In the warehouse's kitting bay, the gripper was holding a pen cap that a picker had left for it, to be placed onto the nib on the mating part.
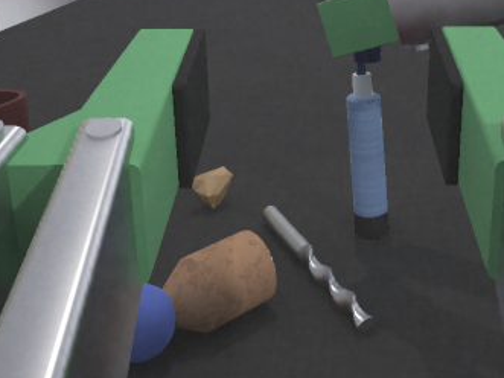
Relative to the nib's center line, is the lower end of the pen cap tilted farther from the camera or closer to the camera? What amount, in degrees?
closer, 1 degree

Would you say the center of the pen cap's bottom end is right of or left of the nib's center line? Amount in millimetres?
right, 2 mm

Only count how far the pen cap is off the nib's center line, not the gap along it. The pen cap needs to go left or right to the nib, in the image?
Left

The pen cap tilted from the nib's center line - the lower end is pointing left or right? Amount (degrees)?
left, 1 degree

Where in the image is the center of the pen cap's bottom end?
(367, 60)

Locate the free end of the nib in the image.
(360, 59)

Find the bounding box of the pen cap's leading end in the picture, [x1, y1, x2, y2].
[353, 56, 382, 63]

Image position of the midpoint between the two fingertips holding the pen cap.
(354, 21)

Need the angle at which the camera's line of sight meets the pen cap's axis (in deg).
77 degrees

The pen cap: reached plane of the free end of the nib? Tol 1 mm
yes

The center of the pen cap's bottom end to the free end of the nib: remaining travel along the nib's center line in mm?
0 mm

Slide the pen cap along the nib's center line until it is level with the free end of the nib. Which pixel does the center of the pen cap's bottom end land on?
(367, 60)

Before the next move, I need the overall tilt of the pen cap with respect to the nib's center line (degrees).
1 degree
